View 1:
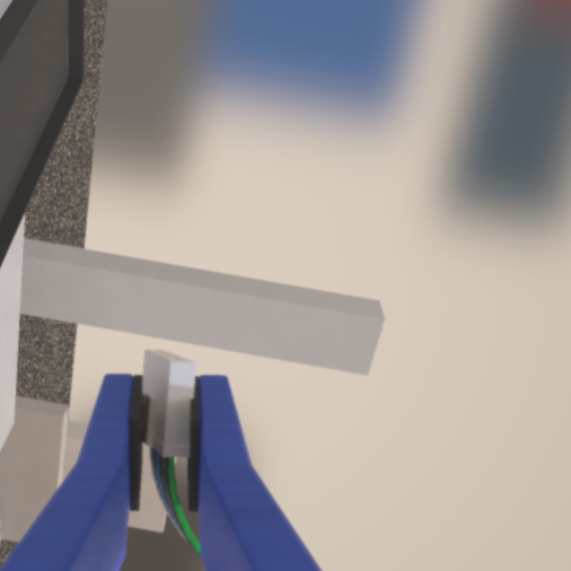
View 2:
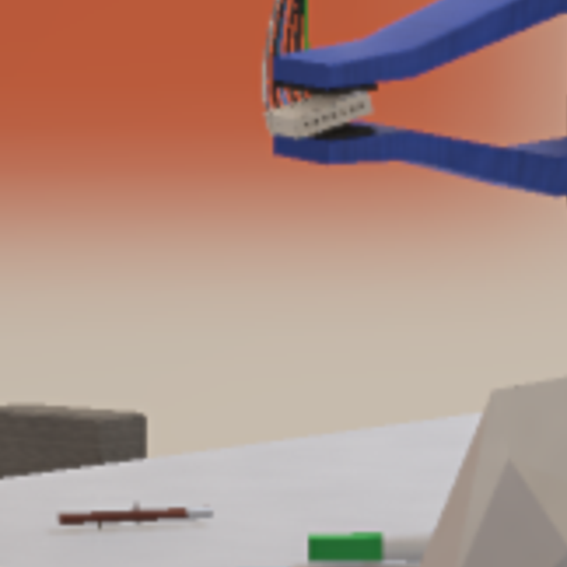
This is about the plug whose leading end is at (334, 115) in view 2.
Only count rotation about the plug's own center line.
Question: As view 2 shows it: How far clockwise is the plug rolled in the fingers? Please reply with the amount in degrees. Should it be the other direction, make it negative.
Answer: -16
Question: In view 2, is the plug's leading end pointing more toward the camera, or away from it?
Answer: Toward
